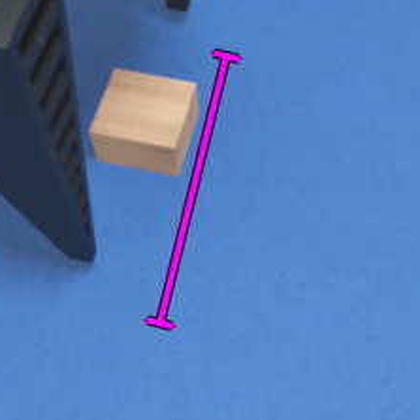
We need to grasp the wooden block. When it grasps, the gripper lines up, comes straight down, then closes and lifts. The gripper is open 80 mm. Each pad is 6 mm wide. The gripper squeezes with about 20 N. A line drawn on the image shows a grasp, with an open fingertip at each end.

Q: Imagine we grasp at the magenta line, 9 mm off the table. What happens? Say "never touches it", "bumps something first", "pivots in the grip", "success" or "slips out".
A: never touches it
